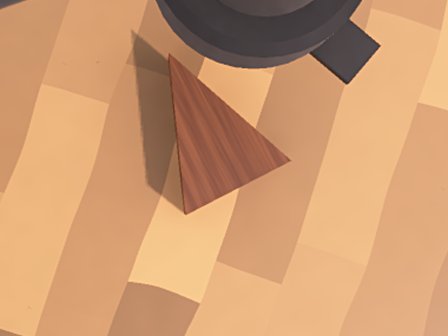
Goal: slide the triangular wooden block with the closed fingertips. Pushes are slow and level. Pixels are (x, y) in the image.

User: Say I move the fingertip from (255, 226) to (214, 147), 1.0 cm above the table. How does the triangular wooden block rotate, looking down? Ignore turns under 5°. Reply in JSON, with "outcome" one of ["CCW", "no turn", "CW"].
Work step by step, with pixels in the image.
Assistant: In the image, it goes mostly up.
The center of mass is at (213, 143).
The push's line passes through the center of mass.
Pushing up, through the center of mass, slides it with almost no turn.
Answer: {"outcome": "no turn"}
